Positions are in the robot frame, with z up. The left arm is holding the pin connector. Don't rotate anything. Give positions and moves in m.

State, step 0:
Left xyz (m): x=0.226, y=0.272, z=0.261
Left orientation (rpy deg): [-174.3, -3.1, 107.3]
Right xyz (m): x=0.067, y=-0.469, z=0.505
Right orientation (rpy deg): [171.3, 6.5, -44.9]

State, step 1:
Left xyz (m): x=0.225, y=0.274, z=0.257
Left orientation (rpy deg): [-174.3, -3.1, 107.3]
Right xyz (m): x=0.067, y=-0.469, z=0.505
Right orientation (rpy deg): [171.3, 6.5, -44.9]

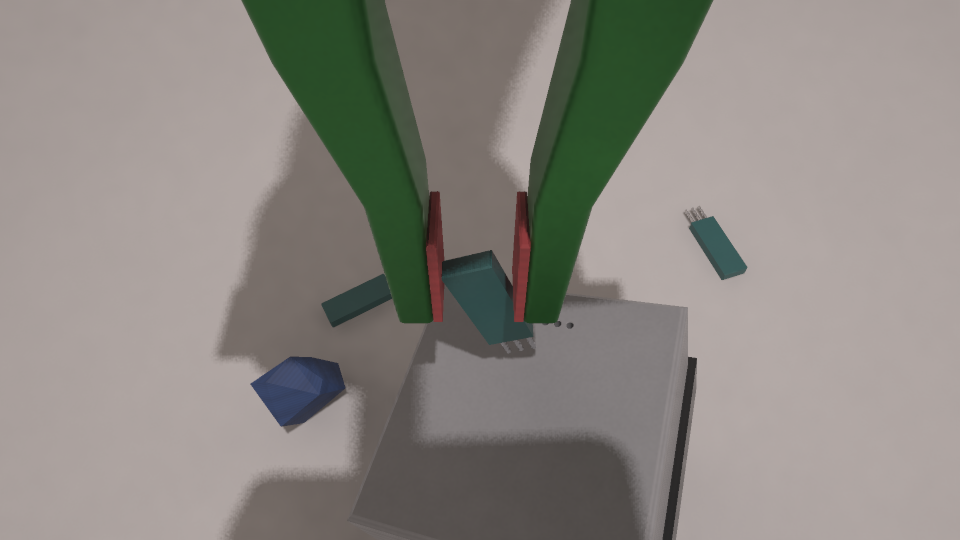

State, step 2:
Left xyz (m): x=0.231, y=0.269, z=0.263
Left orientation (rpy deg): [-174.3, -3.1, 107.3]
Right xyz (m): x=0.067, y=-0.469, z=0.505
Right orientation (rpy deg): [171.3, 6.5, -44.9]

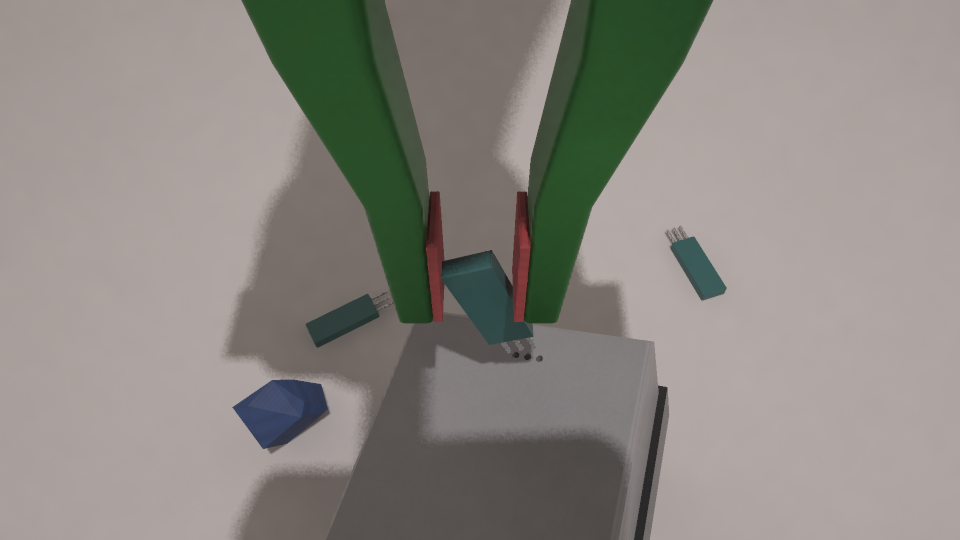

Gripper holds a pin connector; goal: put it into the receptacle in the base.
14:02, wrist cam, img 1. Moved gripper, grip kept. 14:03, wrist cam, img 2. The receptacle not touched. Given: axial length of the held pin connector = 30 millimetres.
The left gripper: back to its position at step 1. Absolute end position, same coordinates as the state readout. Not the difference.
x=0.225, y=0.274, z=0.257
